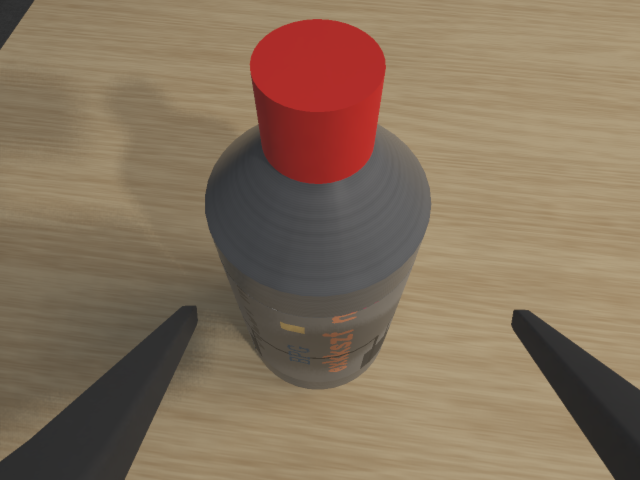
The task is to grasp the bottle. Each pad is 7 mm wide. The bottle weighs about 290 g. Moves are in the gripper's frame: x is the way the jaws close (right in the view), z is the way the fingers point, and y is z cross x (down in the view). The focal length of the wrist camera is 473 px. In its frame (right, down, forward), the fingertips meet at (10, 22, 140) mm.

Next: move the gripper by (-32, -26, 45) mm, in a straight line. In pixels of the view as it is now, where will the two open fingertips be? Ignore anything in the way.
(134, 189) and (387, 191)

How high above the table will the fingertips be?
77 mm

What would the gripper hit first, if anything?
The bottle

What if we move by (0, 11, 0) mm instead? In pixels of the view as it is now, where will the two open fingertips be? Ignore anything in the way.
(200, 347) and (506, 350)

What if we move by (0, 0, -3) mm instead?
(194, 319) and (516, 323)

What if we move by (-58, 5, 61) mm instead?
(97, 250) and (318, 253)
